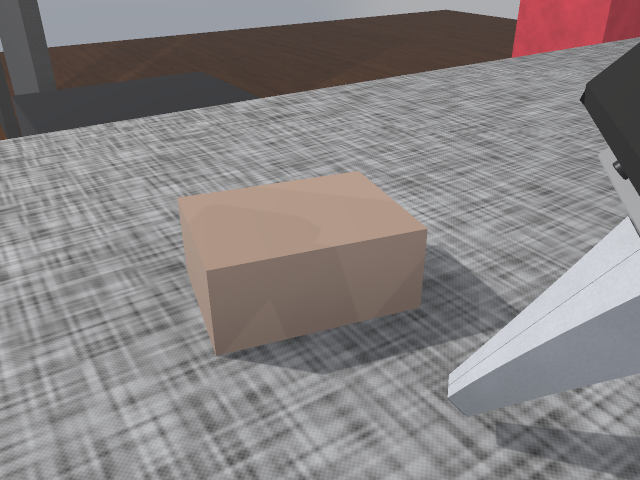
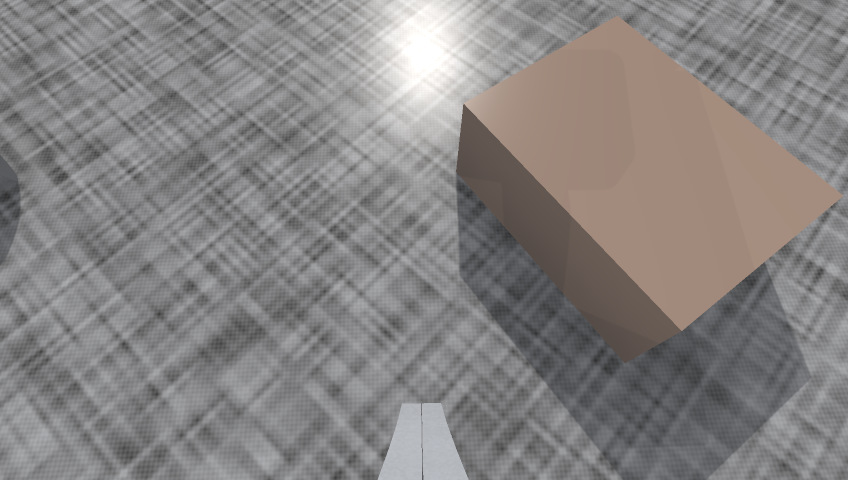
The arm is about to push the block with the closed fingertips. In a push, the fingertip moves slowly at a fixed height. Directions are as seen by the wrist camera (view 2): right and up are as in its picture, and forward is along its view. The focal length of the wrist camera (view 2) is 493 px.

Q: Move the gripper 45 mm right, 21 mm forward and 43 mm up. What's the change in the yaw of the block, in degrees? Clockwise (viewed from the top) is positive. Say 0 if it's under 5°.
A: 0
